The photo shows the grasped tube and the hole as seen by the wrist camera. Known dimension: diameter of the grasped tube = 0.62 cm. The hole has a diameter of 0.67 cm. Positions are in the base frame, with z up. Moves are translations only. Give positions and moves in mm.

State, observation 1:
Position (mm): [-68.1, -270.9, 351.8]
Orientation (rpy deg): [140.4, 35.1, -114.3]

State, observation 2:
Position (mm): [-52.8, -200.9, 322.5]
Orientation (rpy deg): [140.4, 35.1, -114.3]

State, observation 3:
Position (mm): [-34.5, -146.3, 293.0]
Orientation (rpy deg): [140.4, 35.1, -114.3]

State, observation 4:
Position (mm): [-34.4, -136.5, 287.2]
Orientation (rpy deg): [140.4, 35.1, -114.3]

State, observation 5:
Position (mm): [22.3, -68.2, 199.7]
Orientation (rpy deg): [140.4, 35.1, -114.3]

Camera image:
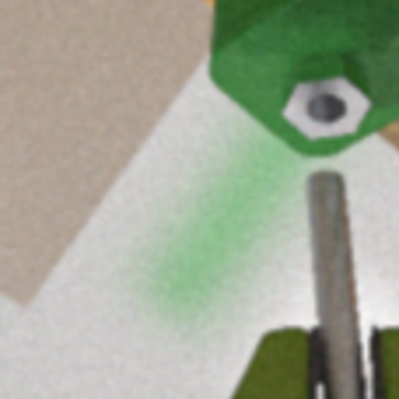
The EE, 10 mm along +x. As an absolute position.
[32.3, -68.2, 199.7]
